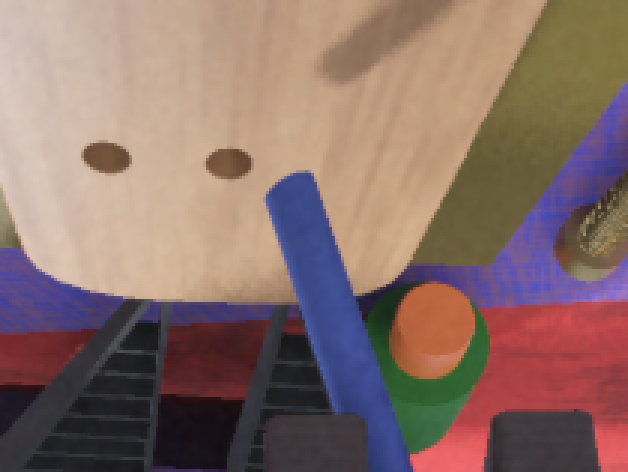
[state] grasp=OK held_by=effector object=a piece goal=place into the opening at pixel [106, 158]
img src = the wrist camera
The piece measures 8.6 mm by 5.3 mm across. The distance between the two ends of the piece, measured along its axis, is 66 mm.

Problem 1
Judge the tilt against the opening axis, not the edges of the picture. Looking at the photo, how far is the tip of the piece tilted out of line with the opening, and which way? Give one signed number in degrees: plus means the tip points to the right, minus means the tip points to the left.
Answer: -17.8°

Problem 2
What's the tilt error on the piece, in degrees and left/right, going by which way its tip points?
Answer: 17.8° left

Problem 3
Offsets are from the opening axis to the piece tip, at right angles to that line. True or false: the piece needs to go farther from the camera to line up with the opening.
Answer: True

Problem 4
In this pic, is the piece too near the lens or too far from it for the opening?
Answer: Too near

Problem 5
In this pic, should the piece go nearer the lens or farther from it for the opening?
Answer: Farther

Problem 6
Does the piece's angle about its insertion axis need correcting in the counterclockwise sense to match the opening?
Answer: Yes.

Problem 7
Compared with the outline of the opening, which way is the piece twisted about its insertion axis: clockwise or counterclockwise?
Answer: It's twisted clockwise.

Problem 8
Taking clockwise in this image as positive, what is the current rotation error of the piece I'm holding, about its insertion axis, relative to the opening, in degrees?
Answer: +13.8°

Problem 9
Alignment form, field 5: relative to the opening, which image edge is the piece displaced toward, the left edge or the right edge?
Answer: Right edge

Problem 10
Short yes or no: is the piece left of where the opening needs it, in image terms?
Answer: No

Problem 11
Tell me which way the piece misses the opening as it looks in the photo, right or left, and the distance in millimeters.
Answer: Right, 20.9 millimeters
